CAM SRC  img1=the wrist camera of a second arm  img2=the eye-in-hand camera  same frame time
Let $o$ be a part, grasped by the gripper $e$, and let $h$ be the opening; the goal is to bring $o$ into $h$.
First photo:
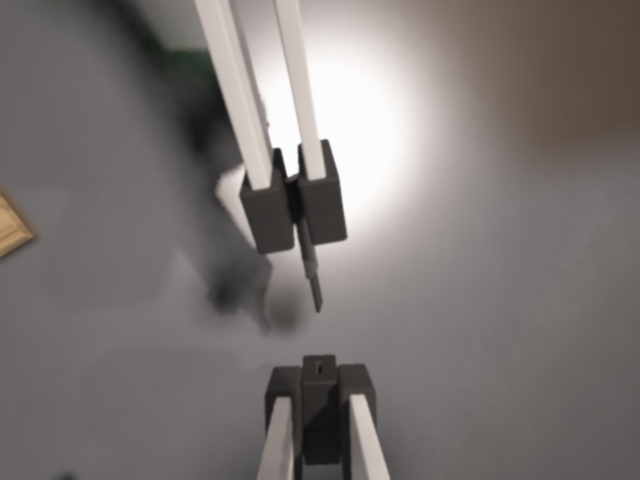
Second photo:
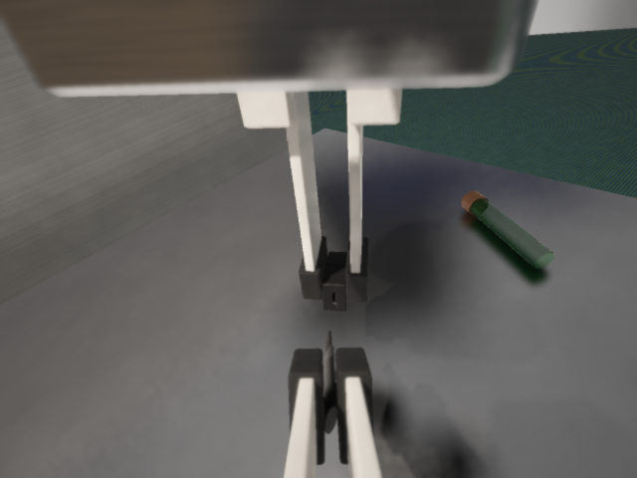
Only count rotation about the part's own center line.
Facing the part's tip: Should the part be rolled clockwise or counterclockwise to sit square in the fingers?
clockwise

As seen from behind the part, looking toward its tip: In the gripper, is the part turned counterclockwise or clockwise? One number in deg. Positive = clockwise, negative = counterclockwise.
14

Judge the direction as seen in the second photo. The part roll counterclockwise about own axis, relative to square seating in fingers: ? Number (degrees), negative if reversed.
-14
